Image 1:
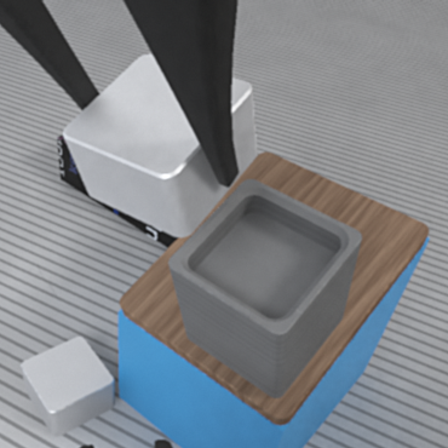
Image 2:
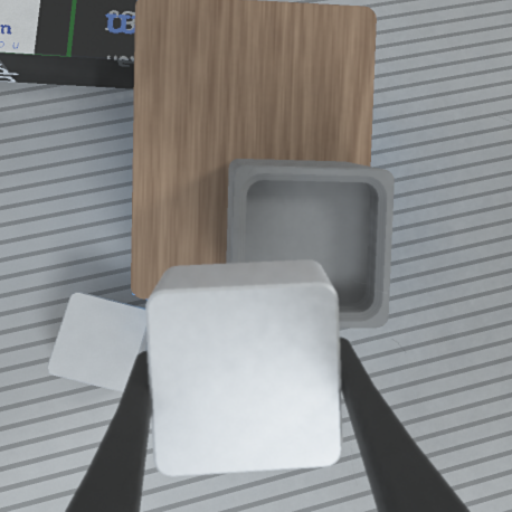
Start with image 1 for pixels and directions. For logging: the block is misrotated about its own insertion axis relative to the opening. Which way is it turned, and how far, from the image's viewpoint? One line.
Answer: counterclockwise 4 degrees
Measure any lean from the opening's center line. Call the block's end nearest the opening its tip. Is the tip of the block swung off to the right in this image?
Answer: Yes.
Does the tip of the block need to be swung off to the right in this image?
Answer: No.
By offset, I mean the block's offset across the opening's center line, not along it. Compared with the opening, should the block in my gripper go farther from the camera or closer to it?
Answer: It should go closer to the camera.
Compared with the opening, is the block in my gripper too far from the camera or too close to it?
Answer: It's too far from the camera.
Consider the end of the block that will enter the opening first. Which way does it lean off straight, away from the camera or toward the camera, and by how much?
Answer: Toward the camera, 2°
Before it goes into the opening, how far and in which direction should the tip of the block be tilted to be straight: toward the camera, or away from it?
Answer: 2° away from the camera
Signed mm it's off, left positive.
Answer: 24 mm
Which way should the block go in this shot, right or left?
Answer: It should go right.
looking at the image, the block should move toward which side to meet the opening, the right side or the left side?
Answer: the right side
